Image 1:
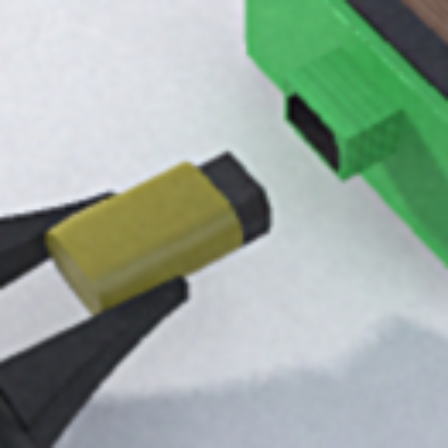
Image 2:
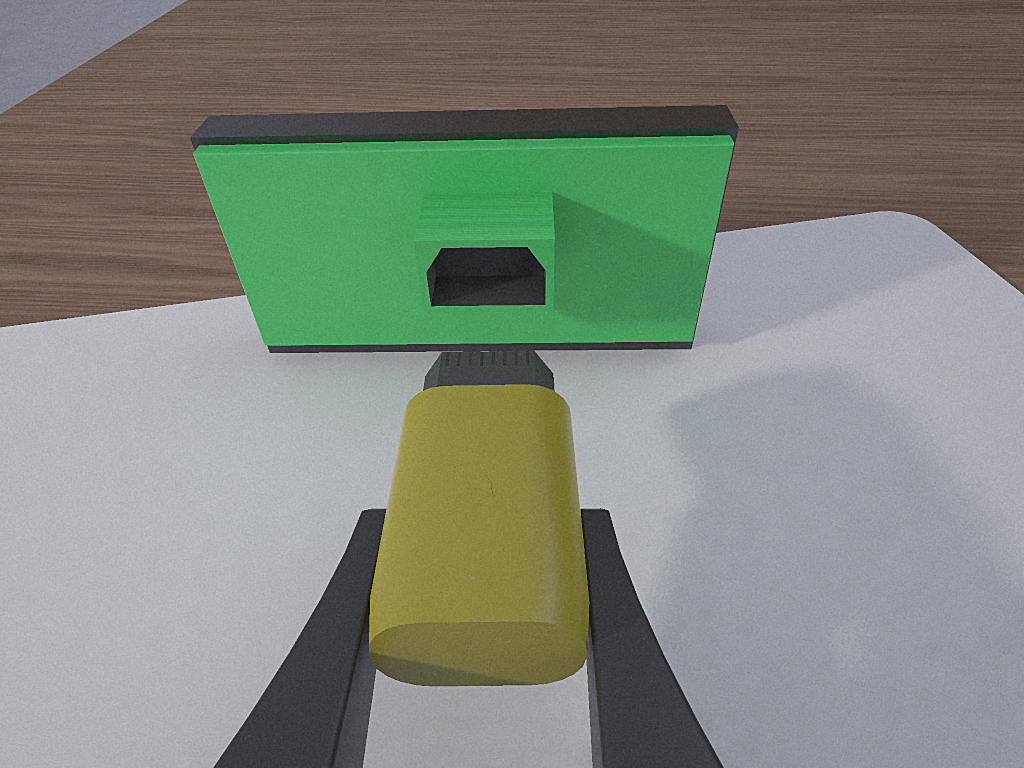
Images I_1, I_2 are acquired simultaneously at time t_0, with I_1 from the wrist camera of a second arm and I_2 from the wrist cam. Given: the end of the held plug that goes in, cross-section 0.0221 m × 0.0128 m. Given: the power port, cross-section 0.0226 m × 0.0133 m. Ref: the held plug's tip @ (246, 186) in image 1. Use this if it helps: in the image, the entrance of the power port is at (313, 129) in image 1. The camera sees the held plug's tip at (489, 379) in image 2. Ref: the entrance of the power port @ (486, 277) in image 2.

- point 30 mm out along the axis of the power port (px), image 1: (213, 182)
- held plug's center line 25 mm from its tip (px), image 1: (162, 230)
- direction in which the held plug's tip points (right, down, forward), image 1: [0.81, -0.45, 0.37]
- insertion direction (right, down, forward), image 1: [0.82, -0.47, 0.31]
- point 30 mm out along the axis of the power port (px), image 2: (477, 387)
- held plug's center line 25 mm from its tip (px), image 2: (485, 490)
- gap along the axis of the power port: 21.2 mm
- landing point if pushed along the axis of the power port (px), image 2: (494, 305)
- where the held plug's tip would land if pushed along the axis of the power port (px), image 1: (315, 149)
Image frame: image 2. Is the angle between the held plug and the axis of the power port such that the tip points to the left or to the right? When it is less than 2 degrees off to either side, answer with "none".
none
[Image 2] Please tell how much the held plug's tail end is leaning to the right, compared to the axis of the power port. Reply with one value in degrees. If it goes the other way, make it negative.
1
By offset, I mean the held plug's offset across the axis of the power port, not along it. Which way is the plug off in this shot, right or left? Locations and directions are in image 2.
It's off to the right.
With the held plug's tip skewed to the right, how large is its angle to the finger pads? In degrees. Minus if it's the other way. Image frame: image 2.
-1
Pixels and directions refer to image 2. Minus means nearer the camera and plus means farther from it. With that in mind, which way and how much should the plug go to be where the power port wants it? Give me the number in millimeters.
-6.5 mm
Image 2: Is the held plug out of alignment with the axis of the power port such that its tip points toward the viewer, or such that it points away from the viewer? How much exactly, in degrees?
away, 4 degrees
